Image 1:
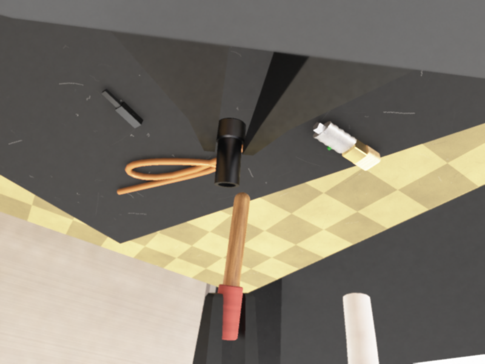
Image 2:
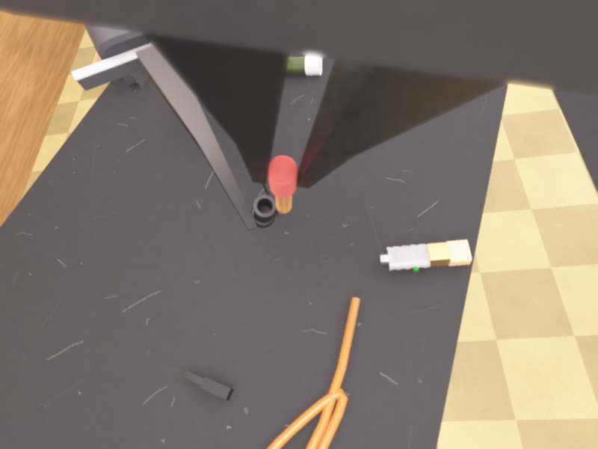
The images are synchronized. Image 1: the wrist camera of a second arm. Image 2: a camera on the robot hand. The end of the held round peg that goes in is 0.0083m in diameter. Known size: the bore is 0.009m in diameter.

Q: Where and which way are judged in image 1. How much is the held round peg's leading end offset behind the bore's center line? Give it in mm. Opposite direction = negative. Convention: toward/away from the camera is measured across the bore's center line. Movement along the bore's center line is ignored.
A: 6.4
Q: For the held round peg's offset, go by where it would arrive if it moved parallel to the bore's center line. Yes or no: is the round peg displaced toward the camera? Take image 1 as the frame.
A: No
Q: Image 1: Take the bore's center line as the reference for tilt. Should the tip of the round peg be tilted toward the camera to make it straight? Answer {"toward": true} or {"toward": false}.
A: {"toward": true}
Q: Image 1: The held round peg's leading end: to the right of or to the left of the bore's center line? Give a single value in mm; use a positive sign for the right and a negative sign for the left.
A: 8.6
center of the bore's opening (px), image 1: [226, 185]
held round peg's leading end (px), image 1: [243, 192]
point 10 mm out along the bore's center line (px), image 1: [225, 204]
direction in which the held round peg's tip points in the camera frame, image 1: [0.12, -0.95, 0.30]
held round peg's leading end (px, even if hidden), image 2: [284, 207]
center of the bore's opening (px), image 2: [264, 205]
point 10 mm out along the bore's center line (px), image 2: [265, 202]
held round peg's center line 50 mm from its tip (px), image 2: [283, 183]
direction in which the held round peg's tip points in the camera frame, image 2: [-0.03, 0.17, 0.99]
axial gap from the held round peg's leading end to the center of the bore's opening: 2.1 mm
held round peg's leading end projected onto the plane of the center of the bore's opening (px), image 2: [283, 208]
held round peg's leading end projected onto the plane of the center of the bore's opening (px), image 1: [243, 188]
